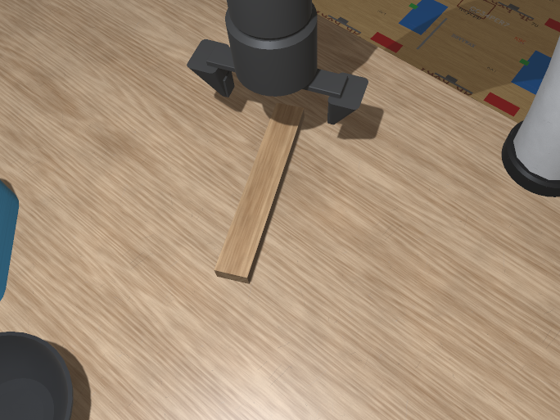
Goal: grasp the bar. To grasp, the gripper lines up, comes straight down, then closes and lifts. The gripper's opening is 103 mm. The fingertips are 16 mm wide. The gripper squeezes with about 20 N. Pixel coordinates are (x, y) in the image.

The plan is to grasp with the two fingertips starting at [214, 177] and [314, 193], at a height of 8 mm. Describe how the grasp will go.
It's held firmly, and lifts cleanly.
